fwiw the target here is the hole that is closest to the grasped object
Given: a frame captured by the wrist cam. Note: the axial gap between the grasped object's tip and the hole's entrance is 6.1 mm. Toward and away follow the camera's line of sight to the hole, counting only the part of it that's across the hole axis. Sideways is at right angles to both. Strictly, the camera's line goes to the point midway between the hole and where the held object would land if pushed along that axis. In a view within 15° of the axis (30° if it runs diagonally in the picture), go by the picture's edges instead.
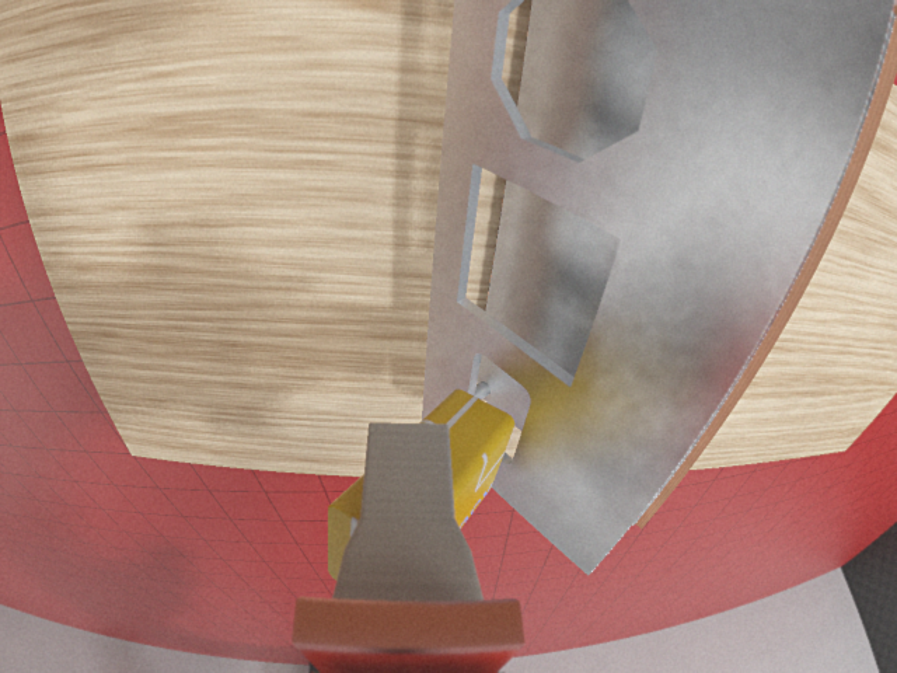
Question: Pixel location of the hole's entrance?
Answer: (493, 412)
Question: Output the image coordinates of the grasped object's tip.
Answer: (472, 442)
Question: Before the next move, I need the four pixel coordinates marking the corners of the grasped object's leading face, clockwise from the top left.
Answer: (454, 384), (517, 417), (489, 493), (434, 462)
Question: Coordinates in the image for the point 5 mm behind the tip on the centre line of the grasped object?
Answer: (463, 453)
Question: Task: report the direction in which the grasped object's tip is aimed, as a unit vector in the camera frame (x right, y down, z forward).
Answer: [0.50, -0.39, 0.77]
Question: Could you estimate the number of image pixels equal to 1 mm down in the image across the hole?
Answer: 3.9
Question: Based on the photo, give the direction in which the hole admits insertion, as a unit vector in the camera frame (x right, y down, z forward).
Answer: [0.75, -0.39, 0.54]
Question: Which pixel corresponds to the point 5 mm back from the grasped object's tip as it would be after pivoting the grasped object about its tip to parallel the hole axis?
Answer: (458, 452)
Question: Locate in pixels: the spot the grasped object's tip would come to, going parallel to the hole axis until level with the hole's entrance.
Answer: (489, 430)
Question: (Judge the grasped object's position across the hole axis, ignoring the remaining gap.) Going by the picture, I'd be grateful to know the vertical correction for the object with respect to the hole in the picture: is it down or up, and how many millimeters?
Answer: Up, 3.4 mm
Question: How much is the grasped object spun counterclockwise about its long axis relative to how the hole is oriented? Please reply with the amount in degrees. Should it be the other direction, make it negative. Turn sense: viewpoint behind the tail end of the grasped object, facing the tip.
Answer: +1
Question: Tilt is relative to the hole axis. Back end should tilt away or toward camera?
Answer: away
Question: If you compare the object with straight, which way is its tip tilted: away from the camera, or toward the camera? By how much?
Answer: Away from the camera, 17 degrees
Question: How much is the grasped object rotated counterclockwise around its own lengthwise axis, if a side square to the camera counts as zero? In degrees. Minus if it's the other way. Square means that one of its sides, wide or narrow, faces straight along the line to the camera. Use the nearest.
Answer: +17
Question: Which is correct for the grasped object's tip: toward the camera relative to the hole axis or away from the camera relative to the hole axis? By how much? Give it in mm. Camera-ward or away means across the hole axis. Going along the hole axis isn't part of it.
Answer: away, 7.0 mm
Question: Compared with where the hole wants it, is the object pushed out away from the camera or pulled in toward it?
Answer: Pushed out
